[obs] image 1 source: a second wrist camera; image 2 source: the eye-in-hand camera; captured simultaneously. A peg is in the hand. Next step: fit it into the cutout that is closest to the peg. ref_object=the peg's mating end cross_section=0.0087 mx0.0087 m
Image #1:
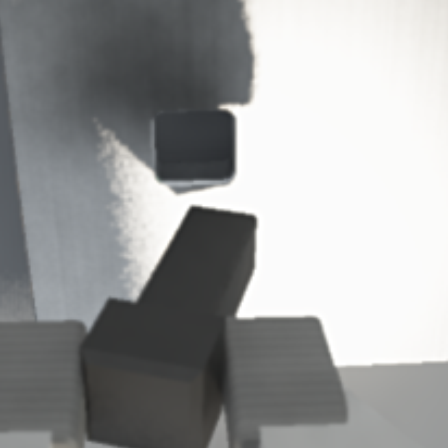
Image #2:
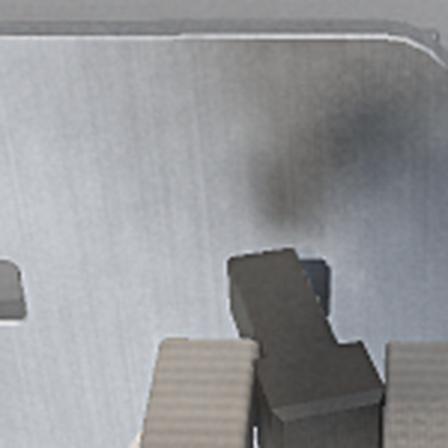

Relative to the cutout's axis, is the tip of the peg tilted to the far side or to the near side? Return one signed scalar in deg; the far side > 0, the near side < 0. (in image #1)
3

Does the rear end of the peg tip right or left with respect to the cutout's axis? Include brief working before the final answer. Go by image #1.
Tip at (222, 238)
30 mm back along its center line: (147, 395)
If it were straight, that would be at (242, 408)
The difference has a component of 93.5 px left
At about 10.2 px/mm, that's 93.5 / 10.2 = 9.2 mm
Its rear end leans asin(9.2 / 30) = 18° that way, so its tip points right
Answer: Left

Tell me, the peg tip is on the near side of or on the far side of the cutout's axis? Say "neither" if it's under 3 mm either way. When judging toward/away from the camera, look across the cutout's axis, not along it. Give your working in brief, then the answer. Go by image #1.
Image #1: tip at (222, 238), cutout at (194, 148)
Image #2: tip at (262, 280), cutout at (292, 291)
Let g be the gap along the axis, d the offset away from image #1's camera, and s the offset to the right in image #1
s ≈ 2.1 mm
In image #1 it looks 11.1 mm out along the axis: 0.48 g + 0.88 d - 0.01 s = 11.1
In image #2 it looks -1.0 mm out along the axis: 0.56 g - 0.81 d + 0.2 s = -1.0
Solving: g = 8.8 mm, d = 7.8 mm
Answer: Far side

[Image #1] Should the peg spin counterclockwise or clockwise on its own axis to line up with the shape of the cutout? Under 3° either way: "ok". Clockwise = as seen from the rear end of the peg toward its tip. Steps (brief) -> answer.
Across its tip, its midline runs from (187, 233) to (257, 244)
Matched to the cutout, that would run from (187, 233) to (257, 243)
So it's rolled about 1° clockwise
Answer: ok
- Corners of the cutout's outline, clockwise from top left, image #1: (153, 114), (234, 111), (234, 181), (156, 184)
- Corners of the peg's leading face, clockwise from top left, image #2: (226, 256), (295, 245), (296, 302), (230, 314)
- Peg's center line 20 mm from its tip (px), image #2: (301, 375)
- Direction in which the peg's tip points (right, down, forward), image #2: [-0.30, -0.53, 0.79]
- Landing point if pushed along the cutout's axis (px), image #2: (268, 243)
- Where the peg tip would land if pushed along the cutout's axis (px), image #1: (217, 200)

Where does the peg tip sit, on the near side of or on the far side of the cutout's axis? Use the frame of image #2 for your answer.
Near side

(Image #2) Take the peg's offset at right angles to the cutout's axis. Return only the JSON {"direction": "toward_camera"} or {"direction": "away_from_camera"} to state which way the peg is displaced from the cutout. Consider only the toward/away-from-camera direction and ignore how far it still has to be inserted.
{"direction": "toward_camera"}
